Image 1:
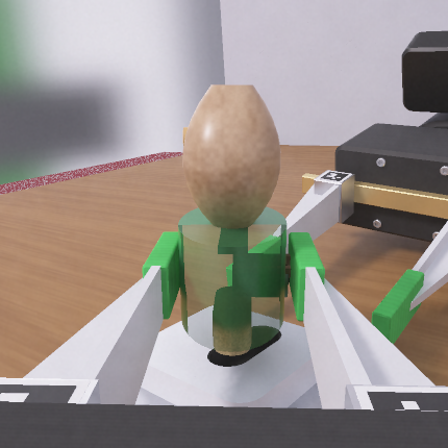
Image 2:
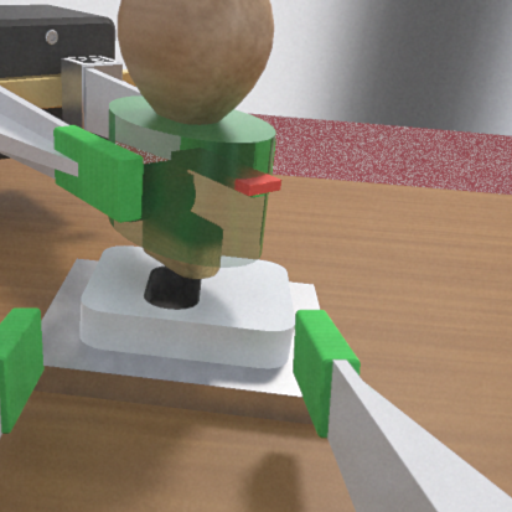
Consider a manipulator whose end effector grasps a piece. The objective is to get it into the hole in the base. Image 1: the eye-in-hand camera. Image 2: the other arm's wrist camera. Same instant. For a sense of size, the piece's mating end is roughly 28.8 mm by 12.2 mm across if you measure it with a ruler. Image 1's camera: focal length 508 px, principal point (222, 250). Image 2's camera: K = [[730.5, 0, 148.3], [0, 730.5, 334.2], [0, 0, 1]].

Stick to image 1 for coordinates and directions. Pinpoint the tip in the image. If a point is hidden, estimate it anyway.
(232, 335)

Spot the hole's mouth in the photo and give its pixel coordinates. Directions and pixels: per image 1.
(245, 344)

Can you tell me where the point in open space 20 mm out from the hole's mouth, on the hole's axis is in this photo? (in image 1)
(242, 290)

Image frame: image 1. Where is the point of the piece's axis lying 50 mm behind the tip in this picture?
(232, 185)

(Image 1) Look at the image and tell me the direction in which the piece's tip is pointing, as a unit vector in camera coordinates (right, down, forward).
[0.01, 0.95, 0.30]

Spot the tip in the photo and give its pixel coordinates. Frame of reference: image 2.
(179, 259)

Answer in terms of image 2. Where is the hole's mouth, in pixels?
(173, 286)

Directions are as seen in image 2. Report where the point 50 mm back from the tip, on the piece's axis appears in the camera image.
(190, 70)

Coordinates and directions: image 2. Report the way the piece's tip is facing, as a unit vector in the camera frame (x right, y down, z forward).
[-0.03, 0.87, 0.48]

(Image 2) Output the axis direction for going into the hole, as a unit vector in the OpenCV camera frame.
[-0.08, 0.89, 0.44]

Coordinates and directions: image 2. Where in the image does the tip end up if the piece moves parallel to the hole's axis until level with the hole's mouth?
(177, 279)

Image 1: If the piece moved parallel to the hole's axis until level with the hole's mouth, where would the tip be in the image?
(233, 350)

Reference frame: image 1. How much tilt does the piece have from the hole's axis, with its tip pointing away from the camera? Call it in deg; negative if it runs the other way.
-1

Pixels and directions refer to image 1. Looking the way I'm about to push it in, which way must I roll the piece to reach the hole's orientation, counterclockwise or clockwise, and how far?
Clockwise, 39°.

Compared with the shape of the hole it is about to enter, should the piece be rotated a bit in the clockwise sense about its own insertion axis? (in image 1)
Yes

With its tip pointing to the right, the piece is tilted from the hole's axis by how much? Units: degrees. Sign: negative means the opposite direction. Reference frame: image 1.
-3

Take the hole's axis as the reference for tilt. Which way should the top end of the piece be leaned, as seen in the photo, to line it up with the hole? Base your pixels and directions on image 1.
Left

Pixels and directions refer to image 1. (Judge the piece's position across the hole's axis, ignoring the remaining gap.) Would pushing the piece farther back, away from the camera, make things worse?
No

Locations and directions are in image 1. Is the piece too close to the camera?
Yes.

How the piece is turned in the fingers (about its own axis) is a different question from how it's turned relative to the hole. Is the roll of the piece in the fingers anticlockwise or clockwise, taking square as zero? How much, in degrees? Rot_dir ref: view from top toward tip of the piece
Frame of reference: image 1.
0°

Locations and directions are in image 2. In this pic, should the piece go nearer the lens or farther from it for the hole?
Nearer
